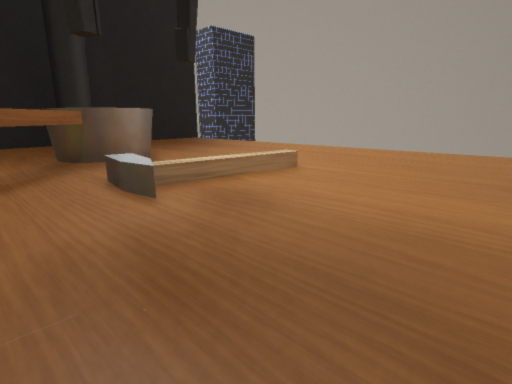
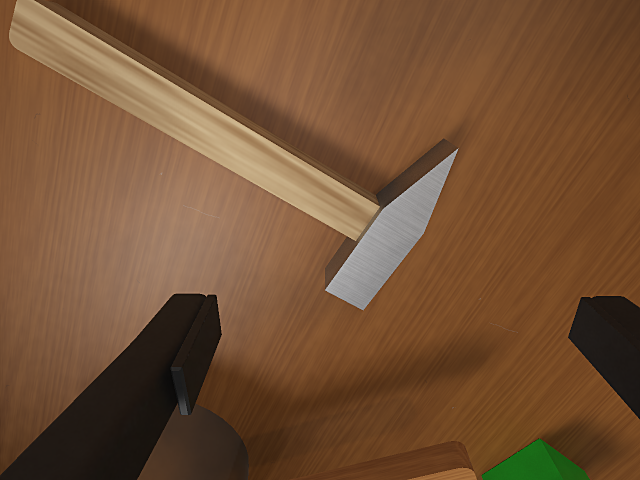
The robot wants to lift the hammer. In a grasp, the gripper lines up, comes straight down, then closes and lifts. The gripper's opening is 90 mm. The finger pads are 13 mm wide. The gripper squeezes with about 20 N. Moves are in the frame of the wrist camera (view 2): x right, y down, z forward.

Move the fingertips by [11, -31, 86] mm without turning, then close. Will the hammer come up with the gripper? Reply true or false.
true
